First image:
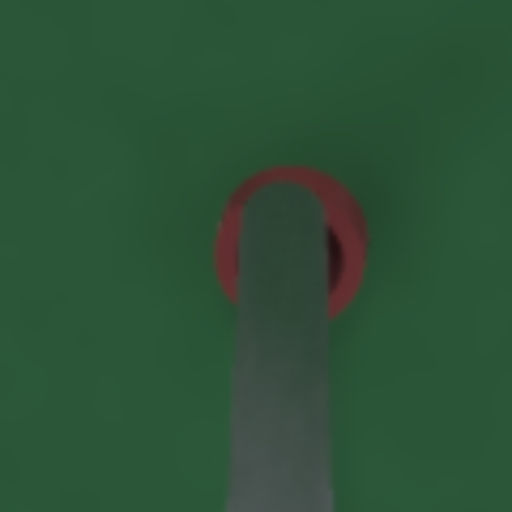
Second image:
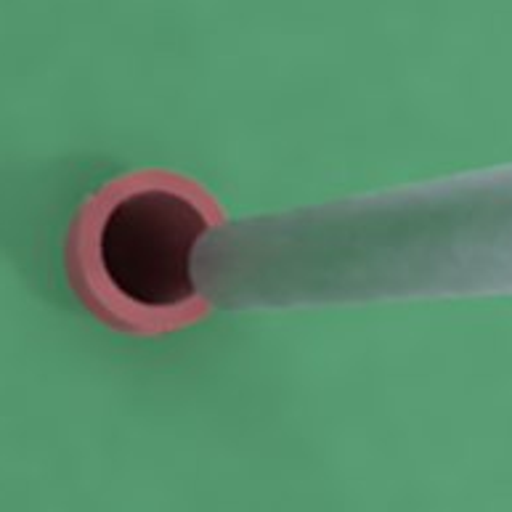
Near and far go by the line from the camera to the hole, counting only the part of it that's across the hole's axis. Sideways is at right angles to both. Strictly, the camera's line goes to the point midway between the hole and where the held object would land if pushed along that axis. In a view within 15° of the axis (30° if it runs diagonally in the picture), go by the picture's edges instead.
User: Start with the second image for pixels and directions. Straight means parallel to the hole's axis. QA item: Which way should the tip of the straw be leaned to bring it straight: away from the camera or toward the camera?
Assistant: The tip should be leaned 3° toward the camera.
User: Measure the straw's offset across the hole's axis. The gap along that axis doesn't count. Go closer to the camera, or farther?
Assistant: Closer.
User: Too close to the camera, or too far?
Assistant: Too far.
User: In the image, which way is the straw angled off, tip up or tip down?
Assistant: Tip up
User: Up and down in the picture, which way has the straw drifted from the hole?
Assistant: Down
